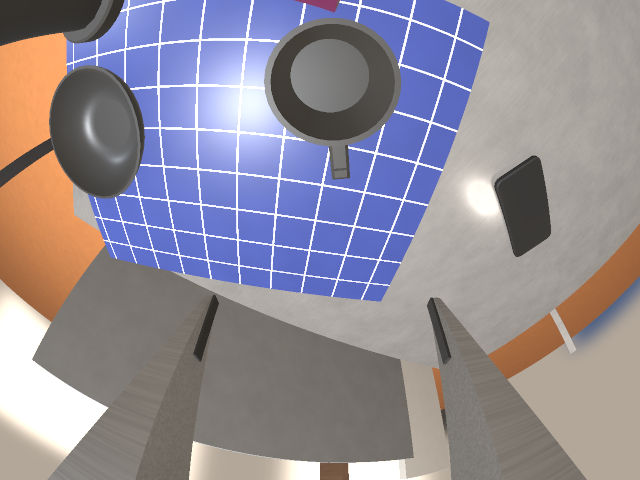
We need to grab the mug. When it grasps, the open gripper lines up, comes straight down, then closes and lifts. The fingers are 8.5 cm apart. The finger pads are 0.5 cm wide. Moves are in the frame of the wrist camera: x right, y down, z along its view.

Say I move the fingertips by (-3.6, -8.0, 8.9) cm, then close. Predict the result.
A finger hits the mug on the way in.
